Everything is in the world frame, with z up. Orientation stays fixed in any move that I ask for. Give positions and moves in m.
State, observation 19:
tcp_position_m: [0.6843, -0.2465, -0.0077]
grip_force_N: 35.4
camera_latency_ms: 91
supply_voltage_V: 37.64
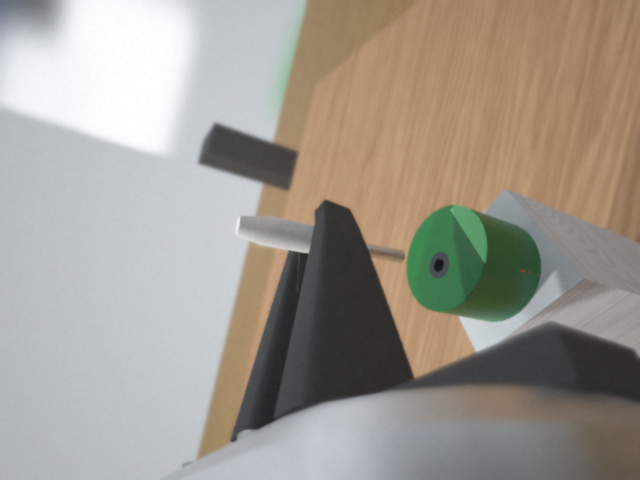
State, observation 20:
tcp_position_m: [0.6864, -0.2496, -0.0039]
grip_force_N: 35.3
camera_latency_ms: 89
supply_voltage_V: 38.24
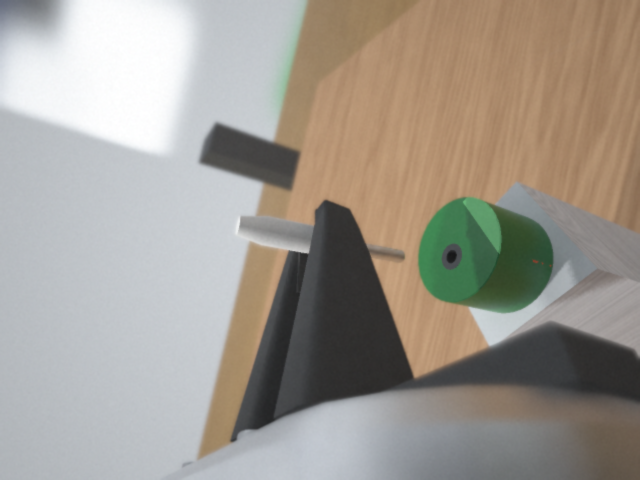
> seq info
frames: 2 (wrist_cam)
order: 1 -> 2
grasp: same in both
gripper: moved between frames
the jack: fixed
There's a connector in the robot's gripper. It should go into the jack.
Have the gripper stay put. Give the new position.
[0.6864, -0.2496, -0.0039]
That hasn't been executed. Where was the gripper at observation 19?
[0.6843, -0.2465, -0.0077]
